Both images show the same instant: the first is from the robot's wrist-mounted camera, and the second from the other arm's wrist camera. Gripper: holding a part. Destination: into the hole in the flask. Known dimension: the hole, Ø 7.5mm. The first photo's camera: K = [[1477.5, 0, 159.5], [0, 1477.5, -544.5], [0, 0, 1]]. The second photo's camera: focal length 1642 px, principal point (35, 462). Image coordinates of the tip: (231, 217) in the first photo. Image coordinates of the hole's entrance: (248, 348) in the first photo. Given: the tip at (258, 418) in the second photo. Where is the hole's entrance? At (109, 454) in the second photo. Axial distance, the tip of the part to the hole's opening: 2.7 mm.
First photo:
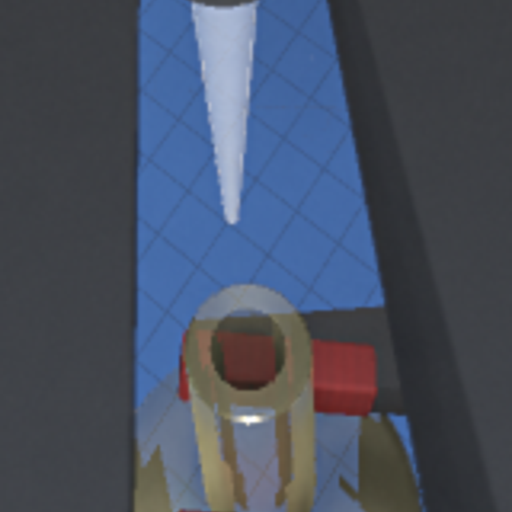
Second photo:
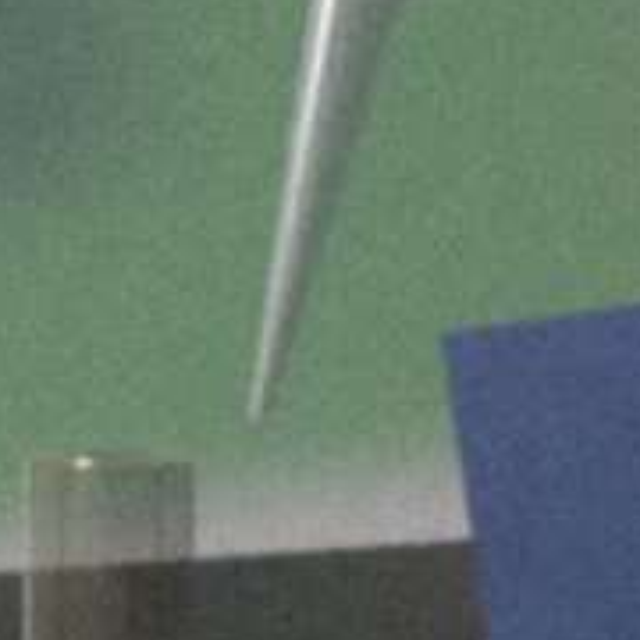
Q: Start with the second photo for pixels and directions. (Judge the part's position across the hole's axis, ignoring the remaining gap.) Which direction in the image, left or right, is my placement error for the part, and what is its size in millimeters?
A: Right, 11.3 mm
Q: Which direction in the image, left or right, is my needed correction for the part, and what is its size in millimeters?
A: Left, 11.3 mm
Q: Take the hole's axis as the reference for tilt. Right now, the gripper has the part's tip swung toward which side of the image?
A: Left
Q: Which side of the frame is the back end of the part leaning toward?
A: Right
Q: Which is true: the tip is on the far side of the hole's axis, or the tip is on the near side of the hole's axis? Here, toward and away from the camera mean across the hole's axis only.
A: far side
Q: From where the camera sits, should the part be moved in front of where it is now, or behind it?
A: in front
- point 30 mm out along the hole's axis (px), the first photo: (234, 206)
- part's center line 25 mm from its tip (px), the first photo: (225, 43)
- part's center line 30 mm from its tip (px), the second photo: (350, 28)
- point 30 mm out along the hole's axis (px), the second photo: (110, 51)
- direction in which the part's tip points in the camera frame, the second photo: [-0.22, 0.97, 0.09]
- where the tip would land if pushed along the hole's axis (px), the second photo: (258, 453)
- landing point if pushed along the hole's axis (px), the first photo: (232, 229)
